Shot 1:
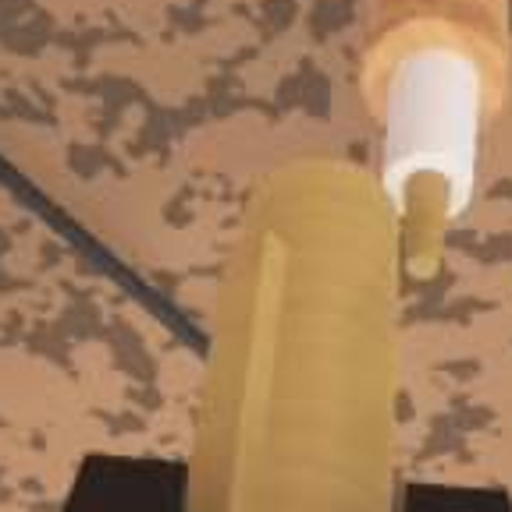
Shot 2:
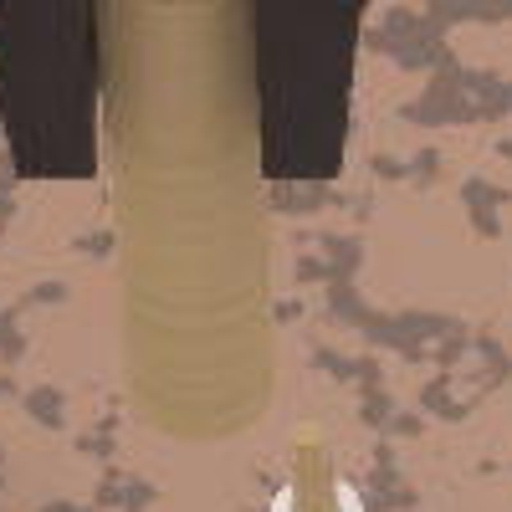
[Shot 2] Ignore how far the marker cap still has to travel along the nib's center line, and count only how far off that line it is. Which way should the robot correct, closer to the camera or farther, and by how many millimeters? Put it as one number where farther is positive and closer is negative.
-6 mm
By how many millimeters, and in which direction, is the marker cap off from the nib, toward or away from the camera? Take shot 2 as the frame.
6 mm away from the camera
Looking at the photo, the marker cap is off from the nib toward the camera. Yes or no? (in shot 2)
No
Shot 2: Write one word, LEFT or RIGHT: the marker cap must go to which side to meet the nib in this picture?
RIGHT
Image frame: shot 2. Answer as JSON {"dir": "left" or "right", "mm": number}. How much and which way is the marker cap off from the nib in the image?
{"dir": "left", "mm": 8}
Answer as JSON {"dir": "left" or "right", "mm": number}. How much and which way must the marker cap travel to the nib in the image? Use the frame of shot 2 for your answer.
{"dir": "right", "mm": 8}
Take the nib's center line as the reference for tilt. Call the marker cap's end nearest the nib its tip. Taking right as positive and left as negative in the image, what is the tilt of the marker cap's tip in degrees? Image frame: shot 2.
-2°
